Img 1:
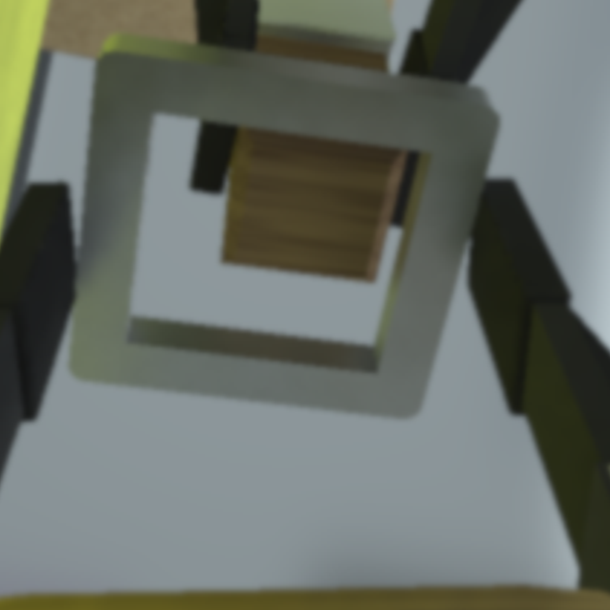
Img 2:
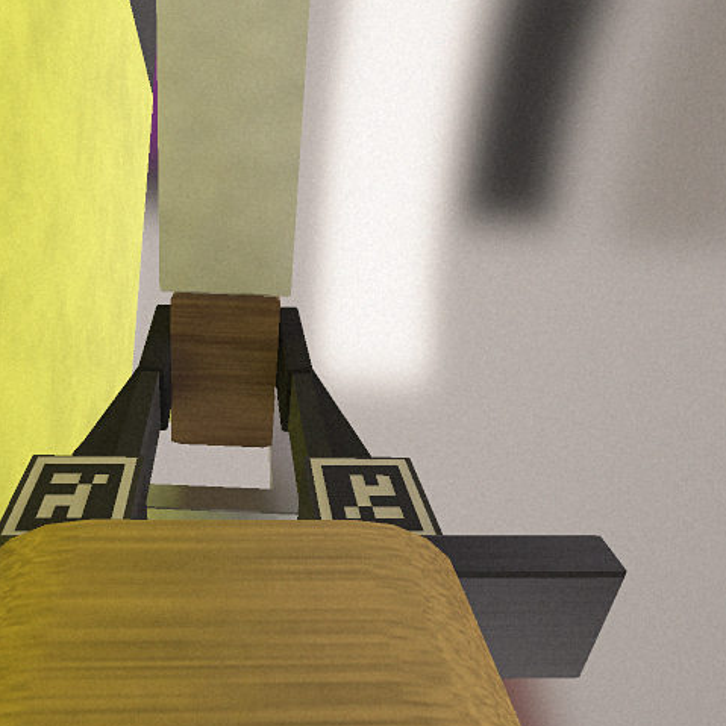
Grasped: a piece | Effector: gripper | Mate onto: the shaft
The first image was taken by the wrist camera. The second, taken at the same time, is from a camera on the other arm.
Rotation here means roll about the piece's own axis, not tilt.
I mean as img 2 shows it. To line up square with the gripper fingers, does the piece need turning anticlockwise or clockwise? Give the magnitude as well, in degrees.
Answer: 9° clockwise
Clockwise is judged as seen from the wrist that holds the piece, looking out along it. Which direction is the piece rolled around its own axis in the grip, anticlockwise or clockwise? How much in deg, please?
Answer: 9° clockwise
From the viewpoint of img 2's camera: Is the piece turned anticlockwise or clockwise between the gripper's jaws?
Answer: anticlockwise
